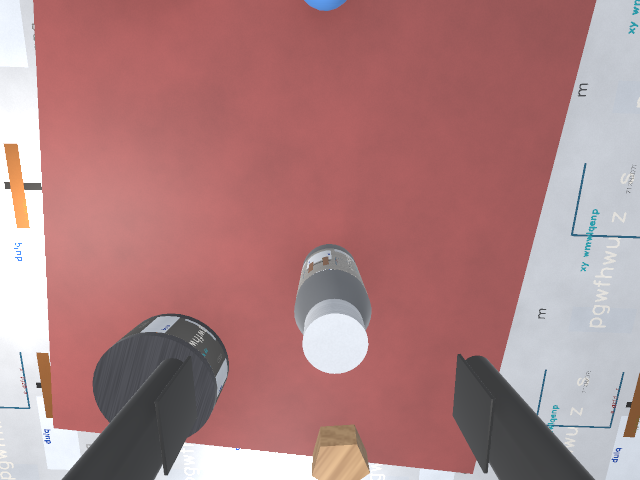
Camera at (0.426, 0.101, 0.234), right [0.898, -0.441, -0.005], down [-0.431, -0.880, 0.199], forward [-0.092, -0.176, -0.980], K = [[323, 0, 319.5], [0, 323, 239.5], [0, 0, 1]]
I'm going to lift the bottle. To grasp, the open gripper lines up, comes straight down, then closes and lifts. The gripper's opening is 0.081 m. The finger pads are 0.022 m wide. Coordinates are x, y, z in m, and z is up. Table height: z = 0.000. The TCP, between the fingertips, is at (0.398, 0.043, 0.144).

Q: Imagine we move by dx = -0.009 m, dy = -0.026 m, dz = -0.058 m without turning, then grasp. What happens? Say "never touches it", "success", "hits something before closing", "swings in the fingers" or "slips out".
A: slips out

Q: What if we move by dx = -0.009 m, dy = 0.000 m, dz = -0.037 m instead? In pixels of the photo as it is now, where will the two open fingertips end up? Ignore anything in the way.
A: (210, 339) and (400, 337)

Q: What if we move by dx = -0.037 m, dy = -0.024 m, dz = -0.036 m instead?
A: (183, 409) and (364, 408)
